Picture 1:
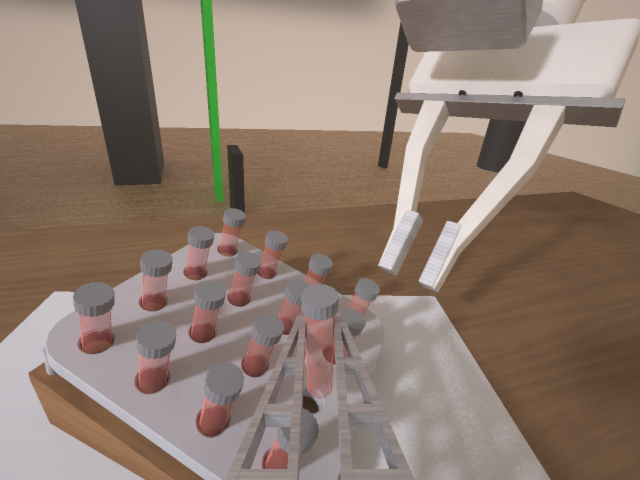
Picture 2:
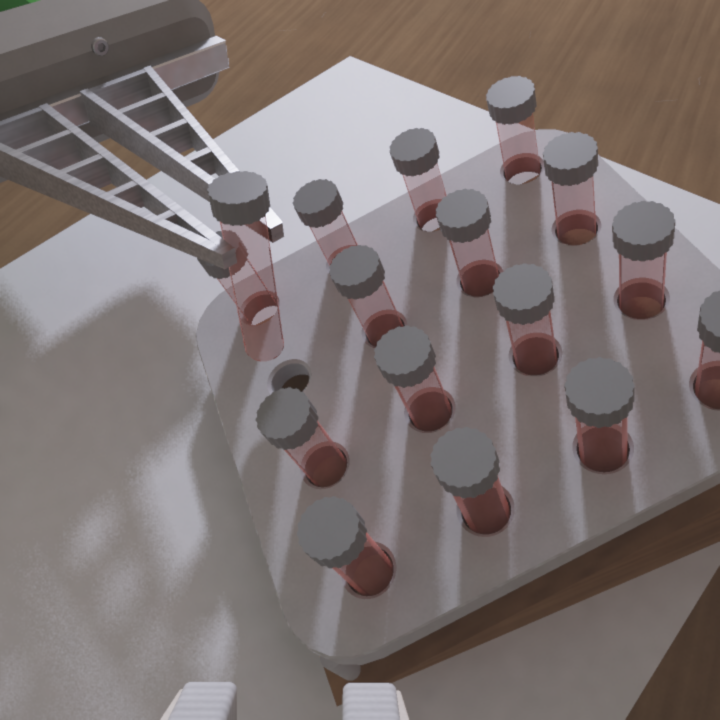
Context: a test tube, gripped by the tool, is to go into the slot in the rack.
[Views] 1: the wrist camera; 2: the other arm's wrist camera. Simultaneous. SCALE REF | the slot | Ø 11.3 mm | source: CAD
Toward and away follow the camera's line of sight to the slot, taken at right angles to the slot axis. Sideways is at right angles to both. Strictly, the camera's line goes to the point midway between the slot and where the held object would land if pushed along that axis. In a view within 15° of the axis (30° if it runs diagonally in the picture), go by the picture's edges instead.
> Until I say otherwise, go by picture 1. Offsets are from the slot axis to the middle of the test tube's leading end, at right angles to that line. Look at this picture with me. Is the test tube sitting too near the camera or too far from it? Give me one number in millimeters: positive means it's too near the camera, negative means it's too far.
+2.4 mm
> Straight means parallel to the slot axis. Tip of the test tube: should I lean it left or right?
Left.
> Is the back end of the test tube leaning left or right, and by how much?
Left, 18°
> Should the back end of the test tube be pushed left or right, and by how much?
Right, 18°
